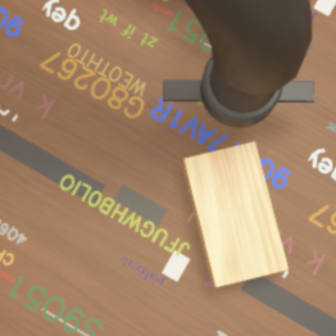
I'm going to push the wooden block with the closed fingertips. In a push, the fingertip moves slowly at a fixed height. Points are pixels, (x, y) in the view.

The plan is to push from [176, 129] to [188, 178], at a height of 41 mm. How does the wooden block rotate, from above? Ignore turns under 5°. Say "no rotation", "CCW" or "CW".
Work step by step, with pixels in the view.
In the view, it goes mostly down.
The center of mass is at [232, 215].
The push's line passes left of the center of mass.
Pushing down, left of the center of mass, turns it counterclockwise.
Answer: CCW
